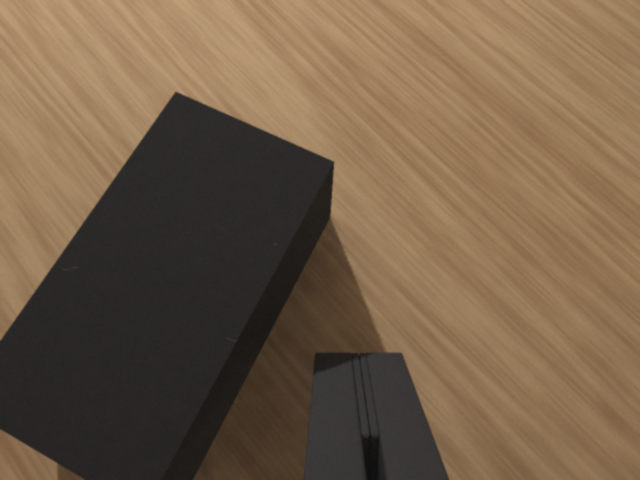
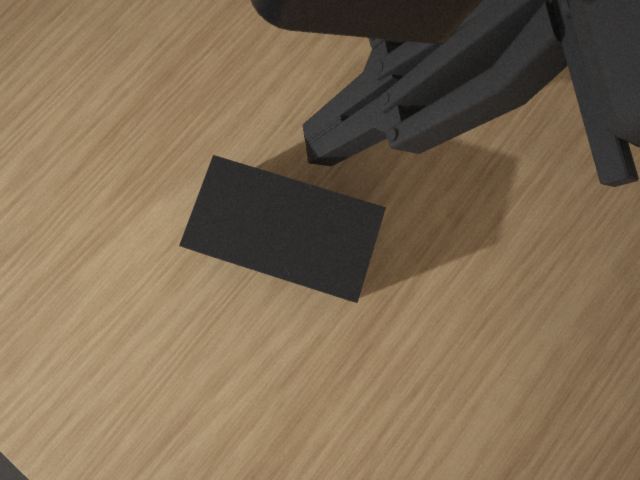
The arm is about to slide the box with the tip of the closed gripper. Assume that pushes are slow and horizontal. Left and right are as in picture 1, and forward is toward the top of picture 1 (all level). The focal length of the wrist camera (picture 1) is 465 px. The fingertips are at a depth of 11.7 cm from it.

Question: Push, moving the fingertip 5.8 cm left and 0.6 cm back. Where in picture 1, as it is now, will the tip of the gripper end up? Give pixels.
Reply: (124, 405)

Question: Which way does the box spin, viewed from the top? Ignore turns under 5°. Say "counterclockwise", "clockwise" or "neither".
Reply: clockwise
